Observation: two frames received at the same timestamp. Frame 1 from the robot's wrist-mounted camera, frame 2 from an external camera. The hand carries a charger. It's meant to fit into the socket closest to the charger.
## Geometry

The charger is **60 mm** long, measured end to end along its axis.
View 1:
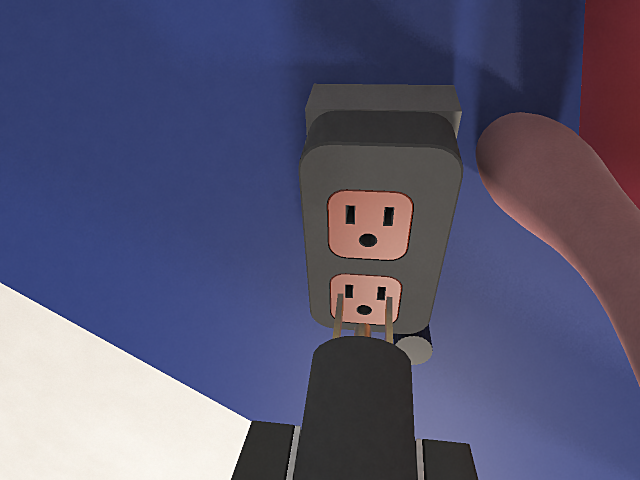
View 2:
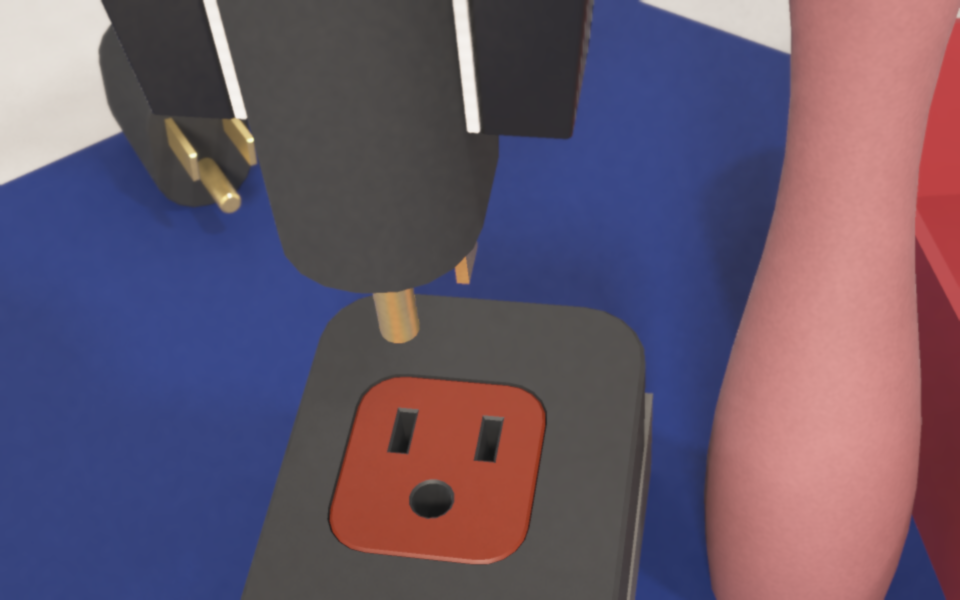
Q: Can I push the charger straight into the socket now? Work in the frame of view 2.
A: Yes. It's lined up and straight, so slide it straight in.
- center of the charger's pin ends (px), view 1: [363, 313]
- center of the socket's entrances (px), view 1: [368, 227]
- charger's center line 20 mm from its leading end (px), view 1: [360, 380]
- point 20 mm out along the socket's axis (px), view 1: [366, 269]
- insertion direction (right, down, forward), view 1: [0.12, -0.66, 0.74]
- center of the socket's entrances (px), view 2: [439, 464]
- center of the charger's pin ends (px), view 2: [410, 293]
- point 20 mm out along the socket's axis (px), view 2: [424, 378]
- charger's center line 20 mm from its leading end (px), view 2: [390, 177]
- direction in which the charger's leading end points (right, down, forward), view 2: [0.08, 0.65, 0.76]
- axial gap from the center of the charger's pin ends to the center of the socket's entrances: 37 mm
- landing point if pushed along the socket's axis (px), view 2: [439, 463]
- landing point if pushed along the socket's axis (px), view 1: [368, 227]
